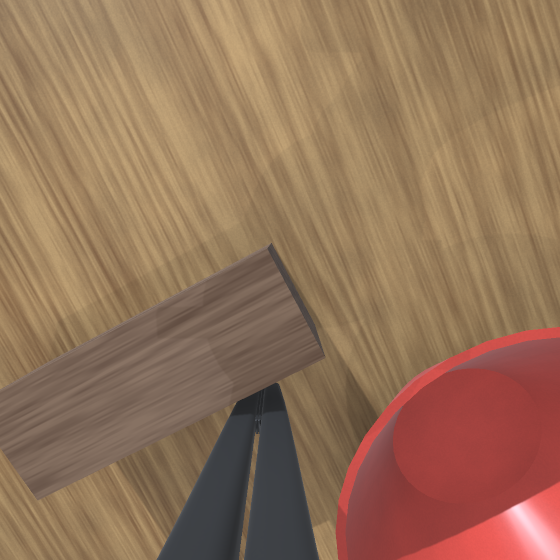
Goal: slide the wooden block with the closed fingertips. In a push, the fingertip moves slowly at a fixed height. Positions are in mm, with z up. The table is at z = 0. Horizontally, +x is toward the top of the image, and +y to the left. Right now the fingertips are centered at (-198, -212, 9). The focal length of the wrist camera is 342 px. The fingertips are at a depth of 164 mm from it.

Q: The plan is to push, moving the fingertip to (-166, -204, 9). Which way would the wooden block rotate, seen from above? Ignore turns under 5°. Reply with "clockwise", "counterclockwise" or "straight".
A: counterclockwise
